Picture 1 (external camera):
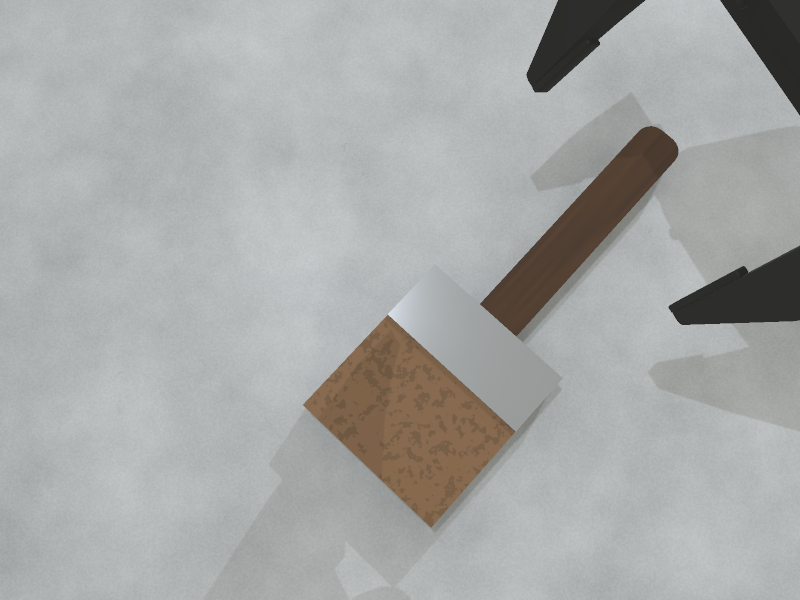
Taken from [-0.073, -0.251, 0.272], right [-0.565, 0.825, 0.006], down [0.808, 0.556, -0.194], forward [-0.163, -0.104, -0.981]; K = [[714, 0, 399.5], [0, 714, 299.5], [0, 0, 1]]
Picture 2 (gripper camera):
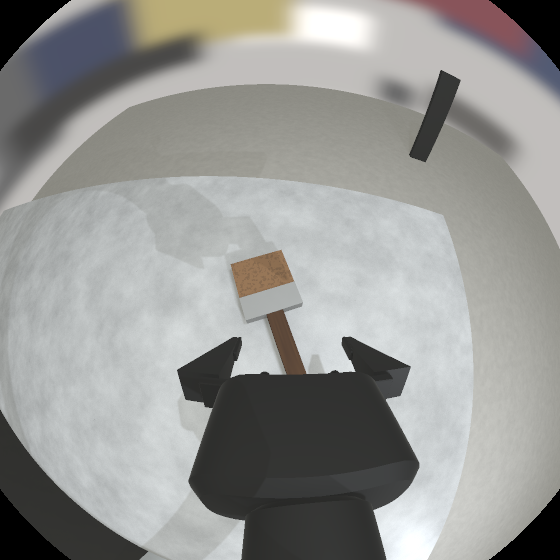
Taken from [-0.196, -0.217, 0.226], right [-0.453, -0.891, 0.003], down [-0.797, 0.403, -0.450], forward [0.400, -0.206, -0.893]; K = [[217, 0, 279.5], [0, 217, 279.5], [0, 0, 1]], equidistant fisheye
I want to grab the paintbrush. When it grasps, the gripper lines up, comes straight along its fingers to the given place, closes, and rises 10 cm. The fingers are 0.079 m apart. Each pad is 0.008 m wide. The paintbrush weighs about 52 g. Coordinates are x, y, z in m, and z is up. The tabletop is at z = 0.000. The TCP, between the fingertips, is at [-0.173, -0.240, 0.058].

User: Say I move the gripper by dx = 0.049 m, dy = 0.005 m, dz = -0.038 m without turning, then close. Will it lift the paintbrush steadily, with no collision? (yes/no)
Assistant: no

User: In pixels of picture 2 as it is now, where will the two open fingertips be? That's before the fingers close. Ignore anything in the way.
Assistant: [224, 307] and [302, 308]

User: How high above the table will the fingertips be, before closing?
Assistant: 0.020 m

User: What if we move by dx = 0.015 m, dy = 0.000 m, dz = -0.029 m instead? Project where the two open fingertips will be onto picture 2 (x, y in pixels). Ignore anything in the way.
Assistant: [240, 332] and [325, 332]

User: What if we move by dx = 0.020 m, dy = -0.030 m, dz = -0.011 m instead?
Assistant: [266, 308] and [353, 308]
